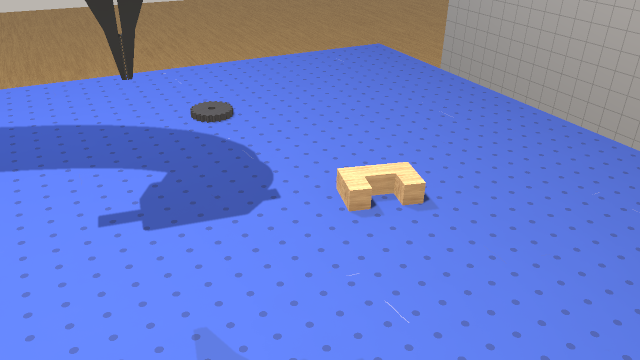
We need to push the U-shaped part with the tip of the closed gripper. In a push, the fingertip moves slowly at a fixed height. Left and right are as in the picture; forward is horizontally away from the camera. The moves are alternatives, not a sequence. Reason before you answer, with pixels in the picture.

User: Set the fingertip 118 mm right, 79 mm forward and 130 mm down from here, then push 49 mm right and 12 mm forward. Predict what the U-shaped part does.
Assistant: Center of mass: (378, 184)
Path: (300, 189) to (352, 184)
The line of the push goes through the center of mass.
That leaves almost no lever to turn it.
Answer: It slides along with almost no turn.

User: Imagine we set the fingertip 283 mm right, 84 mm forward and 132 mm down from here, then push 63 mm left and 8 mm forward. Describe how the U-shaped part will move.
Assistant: Center of mass: (378, 184)
Path: (473, 191) to (407, 186)
Looking along the push, its line passes 3 mm left of the center of mass.
That leaves almost no lever to turn it.
Answer: It slides along with almost no turn.

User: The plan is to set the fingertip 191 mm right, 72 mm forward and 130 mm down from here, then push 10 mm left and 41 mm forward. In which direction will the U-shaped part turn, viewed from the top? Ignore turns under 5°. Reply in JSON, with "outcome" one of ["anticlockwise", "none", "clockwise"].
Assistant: Center of mass: (378, 184)
Path: (379, 194) to (365, 173)
Looking along the push, its line passes 8 mm left of the center of mass.
Pushing on the left turns it clockwise.
Answer: {"outcome": "clockwise"}
